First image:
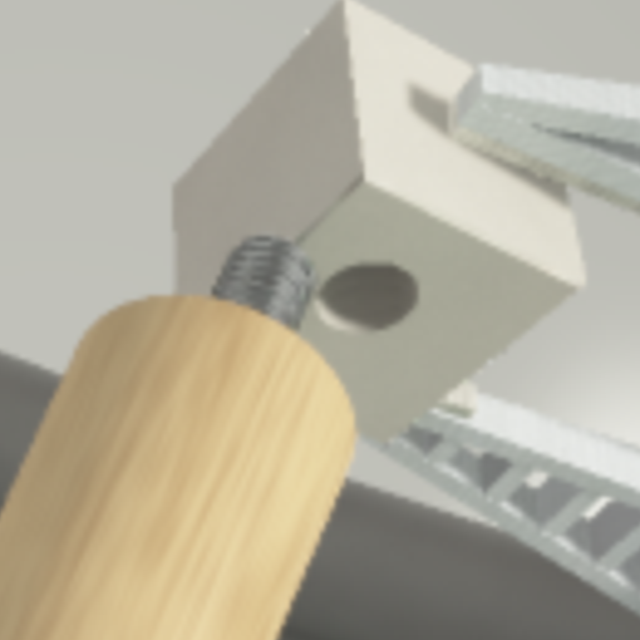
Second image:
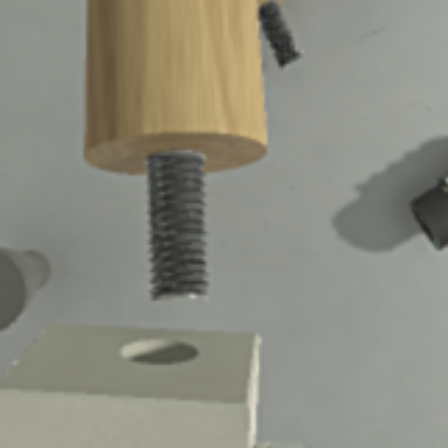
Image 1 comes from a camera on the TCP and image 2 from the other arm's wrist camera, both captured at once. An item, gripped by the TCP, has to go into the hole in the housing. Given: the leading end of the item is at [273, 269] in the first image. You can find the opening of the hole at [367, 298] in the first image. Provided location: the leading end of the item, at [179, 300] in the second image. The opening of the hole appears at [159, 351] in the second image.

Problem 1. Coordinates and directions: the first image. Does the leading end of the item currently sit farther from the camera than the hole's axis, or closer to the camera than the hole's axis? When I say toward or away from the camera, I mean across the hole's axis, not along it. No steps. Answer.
closer
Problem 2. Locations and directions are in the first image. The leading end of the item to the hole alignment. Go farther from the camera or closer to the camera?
farther
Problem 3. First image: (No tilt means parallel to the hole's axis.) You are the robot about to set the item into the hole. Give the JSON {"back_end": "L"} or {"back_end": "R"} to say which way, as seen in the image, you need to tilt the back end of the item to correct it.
{"back_end": "R"}
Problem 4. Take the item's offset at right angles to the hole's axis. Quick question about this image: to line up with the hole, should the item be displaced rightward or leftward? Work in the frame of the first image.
It should be displaced rightward.
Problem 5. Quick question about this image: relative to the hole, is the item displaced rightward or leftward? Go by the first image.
It's displaced leftward.
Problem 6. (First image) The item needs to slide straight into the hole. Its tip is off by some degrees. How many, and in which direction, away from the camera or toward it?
9.9 degrees, away from the camera.
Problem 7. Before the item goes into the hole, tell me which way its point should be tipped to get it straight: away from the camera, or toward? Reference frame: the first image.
Toward
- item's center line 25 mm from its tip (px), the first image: [204, 424]
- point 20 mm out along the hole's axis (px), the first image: [383, 437]
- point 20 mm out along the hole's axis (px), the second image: [161, 216]
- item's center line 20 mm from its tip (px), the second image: [176, 176]
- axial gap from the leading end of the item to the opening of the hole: 4.0 mm
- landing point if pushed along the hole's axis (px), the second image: [179, 324]
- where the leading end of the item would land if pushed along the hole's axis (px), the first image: [271, 242]
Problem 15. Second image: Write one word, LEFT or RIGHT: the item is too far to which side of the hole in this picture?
RIGHT
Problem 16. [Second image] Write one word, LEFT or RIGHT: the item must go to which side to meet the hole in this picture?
LEFT
